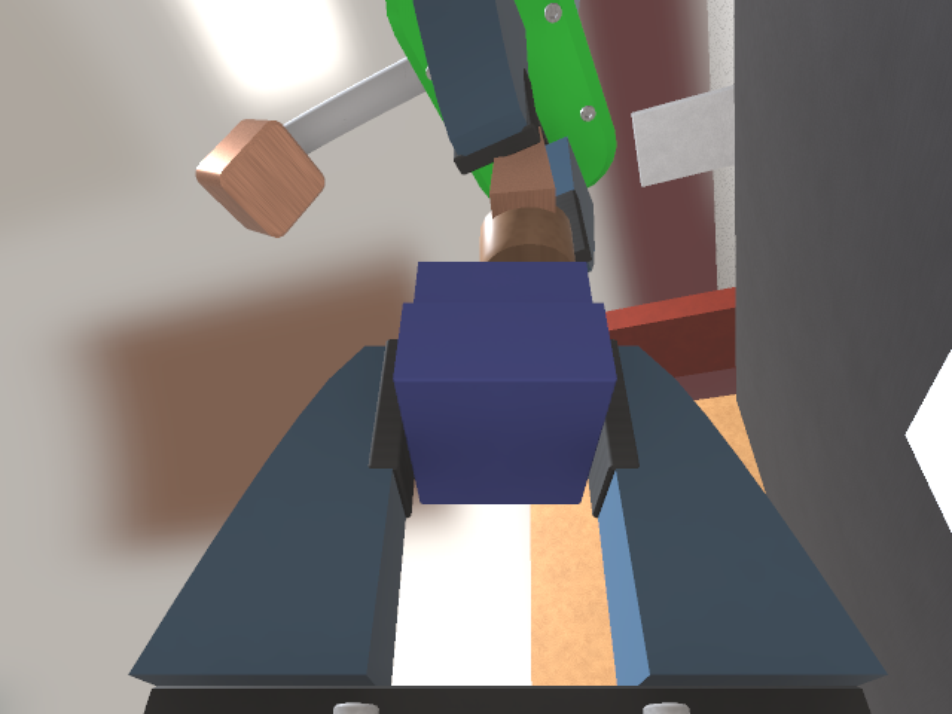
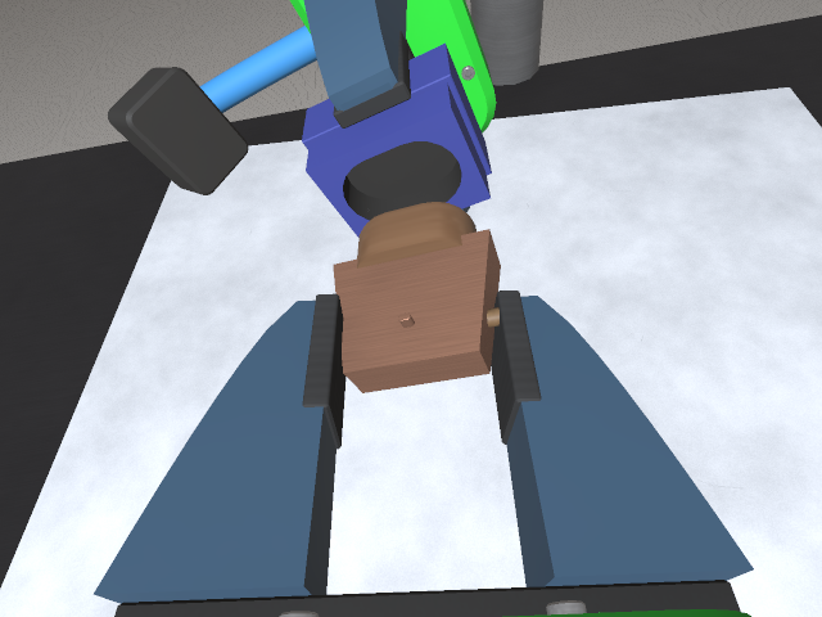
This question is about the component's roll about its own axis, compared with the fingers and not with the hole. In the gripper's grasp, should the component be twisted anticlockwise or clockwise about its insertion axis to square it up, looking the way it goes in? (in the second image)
Clockwise
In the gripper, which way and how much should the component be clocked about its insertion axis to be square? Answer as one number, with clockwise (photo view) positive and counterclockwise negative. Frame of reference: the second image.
19°
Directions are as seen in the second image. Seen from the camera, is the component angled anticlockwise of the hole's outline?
No
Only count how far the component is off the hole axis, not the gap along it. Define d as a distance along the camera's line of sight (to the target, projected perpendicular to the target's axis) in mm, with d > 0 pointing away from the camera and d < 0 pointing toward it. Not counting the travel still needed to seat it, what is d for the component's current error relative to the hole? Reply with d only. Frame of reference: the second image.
5.7
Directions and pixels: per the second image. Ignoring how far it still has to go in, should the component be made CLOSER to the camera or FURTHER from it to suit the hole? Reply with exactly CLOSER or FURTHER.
CLOSER
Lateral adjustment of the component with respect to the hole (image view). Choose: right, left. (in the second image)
Left
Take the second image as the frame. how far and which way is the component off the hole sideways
3.5 mm right
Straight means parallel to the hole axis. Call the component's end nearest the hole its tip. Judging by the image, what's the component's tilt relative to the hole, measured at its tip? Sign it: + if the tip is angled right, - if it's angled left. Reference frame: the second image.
3°
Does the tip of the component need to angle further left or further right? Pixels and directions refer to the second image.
Further left
